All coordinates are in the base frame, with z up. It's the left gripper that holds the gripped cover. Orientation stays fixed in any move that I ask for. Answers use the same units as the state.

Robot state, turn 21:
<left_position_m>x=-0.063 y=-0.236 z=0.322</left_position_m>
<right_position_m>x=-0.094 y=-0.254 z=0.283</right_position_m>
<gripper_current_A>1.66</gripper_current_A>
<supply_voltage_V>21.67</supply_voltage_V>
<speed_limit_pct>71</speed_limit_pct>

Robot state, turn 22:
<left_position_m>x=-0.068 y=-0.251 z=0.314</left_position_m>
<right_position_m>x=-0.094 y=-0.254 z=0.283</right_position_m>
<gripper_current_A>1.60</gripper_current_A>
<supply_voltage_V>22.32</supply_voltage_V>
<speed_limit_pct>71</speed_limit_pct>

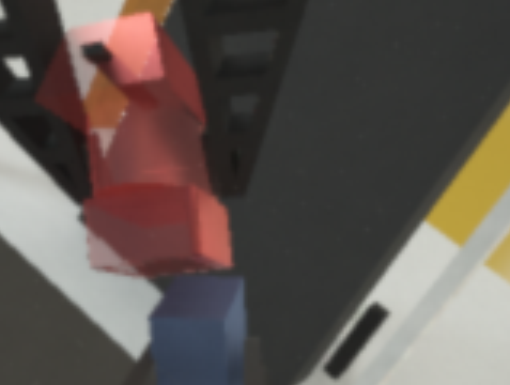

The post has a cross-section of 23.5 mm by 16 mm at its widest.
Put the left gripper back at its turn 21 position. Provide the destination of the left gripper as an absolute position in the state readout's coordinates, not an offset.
x=-0.063 y=-0.236 z=0.322
